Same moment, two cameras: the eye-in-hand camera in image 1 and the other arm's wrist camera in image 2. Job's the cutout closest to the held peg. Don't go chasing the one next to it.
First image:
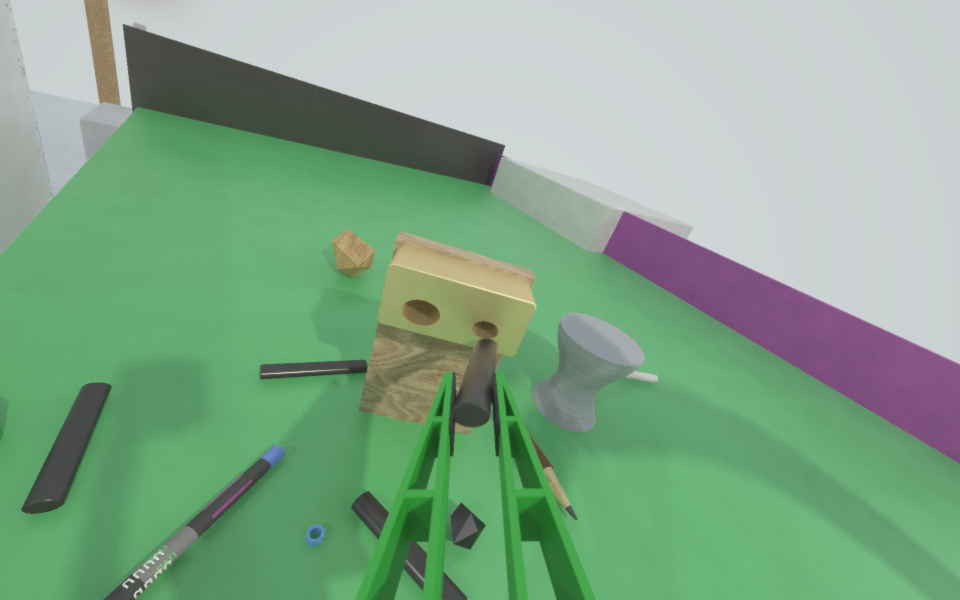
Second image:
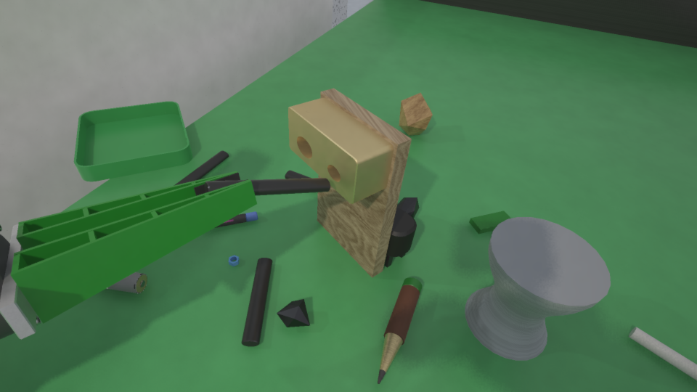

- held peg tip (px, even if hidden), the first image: (486, 346)
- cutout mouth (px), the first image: (485, 330)
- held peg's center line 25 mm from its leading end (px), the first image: (483, 359)
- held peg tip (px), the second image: (326, 184)
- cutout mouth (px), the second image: (333, 173)
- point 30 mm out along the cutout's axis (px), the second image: (301, 186)
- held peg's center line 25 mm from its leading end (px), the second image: (297, 185)
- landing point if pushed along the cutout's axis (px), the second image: (335, 180)
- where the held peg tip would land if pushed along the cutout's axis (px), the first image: (486, 338)
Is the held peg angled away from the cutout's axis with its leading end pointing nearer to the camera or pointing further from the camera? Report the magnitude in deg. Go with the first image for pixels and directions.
17° further
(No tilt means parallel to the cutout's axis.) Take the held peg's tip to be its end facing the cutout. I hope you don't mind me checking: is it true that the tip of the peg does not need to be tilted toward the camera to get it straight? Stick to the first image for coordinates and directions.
No
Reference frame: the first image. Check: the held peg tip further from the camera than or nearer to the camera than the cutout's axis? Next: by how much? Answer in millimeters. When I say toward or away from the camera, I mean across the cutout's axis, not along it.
6.6 mm further
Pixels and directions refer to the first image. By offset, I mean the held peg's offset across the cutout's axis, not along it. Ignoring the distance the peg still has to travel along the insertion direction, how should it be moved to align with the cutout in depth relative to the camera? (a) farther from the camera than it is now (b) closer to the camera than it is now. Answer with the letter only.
b
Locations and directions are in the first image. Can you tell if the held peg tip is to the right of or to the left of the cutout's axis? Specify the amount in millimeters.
0.2 mm right
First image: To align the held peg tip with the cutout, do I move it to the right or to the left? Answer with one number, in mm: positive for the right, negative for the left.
-0.2
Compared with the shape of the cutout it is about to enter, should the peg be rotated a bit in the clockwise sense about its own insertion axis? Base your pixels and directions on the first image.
Yes
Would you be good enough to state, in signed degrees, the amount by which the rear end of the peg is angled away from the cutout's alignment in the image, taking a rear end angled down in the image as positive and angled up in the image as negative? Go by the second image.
-18°
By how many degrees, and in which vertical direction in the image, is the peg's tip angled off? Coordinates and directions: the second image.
18° down
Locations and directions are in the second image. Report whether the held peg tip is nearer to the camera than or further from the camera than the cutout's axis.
further
